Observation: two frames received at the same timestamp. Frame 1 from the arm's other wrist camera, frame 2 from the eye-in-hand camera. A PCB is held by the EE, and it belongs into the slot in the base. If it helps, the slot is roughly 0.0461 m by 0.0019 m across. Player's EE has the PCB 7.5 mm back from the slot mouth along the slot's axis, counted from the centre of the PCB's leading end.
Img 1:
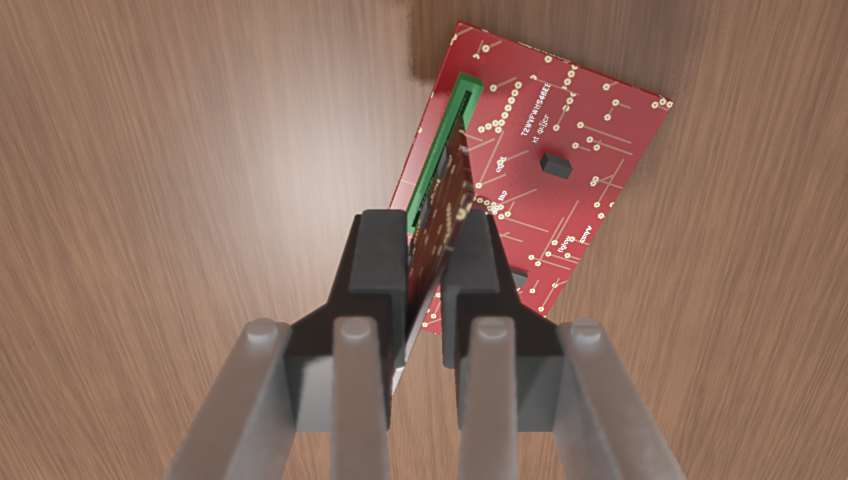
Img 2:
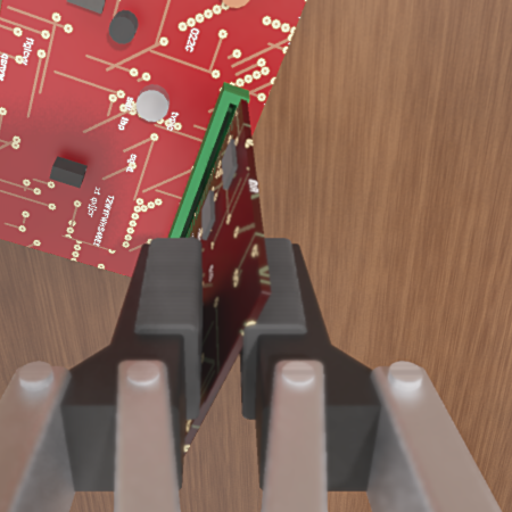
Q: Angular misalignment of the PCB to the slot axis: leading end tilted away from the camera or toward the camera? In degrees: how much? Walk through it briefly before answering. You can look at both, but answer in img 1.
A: If it were straight, the PCB would be seen about 28° from end-on
It's seen about 19° from end-on
Its tail end leans 28 - 19 = 9° toward the camera, so its leading end points away from the camera
So: away, 9°

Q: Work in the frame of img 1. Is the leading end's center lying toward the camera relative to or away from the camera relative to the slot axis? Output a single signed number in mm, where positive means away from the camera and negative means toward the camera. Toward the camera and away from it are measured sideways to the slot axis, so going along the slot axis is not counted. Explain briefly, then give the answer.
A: Img 1: leading end at [432, 190], slot at [439, 163]
Img 2: leading end at [211, 181], slot at [202, 186]
Let g be the gap along the axis, d the offset away from img 1's camera, and s the offset to the right in img 1
s ≈ -2.5 mm
In img 1 it looks 7.4 mm out along the axis: 0.42 g + 0.91 d + 0.02 s = 7.4
In img 2 it looks -1.4 mm out along the axis: 0.42 g - 0.9 d + 0.1 s = -1.4
Solving: g = 7.4 mm, d = 4.8 mm
So: 4.8

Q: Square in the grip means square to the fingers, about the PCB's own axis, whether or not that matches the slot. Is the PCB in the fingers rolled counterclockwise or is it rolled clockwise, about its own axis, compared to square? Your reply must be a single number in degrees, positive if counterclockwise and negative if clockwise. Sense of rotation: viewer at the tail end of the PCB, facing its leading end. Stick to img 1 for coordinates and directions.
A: -19

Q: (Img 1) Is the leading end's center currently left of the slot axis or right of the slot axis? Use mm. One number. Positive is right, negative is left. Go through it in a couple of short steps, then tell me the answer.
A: Leading end at [432, 190], slot at [439, 163]
Gap along the axis ≈ 7.5 mm
Pushed straight in, it lands at [431, 178]
Its miss has a component of 8.7 px left
Scale that way ≈ 3.4 px/mm
Offset = 8.7 / 3.4 = 2.6 mm
So: -2.6
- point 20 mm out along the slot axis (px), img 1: [441, 196]
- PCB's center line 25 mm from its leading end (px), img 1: [430, 223]
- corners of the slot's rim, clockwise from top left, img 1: [466, 90], [472, 92], [417, 228], [411, 226]
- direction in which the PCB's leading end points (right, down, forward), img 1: [0.03, -0.40, 0.91]
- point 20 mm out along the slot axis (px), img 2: [200, 223]
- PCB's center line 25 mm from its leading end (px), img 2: [213, 245]
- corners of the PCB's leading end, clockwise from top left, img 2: [240, 99], [246, 101], [186, 250], [180, 249]
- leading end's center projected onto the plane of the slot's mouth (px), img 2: [211, 169]

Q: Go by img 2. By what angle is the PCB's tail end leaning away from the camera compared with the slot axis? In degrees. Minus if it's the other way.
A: 8

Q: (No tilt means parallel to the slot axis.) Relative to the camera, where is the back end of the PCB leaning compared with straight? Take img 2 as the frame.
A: Away from the camera
